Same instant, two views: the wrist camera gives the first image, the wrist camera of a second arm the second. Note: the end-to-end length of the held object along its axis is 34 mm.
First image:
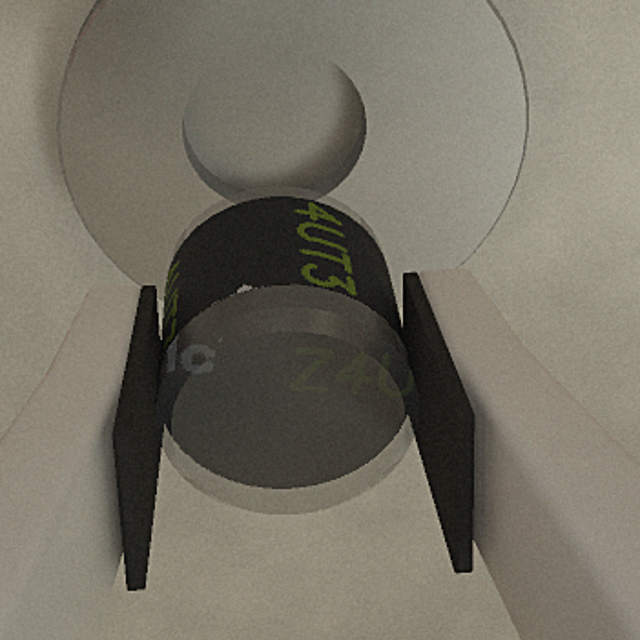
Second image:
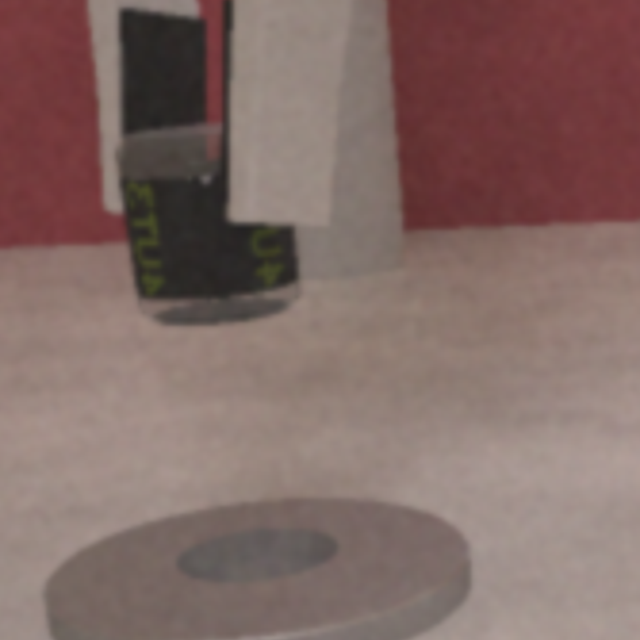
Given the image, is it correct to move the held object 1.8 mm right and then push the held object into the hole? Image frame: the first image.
Yes. It's already straight, so go ahead.
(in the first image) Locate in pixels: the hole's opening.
[274, 130]
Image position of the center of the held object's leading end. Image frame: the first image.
[276, 275]
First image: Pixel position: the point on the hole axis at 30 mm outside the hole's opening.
[282, 207]
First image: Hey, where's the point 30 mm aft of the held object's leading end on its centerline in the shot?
[287, 406]
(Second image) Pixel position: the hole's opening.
[257, 554]
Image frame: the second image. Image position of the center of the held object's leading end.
[221, 311]
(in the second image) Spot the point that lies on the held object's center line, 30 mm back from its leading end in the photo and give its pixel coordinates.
[200, 152]
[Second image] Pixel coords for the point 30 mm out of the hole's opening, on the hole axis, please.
[239, 416]
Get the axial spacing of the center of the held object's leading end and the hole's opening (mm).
50.9 mm
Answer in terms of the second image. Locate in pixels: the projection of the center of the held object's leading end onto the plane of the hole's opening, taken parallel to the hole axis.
[253, 552]
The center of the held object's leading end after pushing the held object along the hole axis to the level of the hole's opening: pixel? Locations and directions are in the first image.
[265, 129]
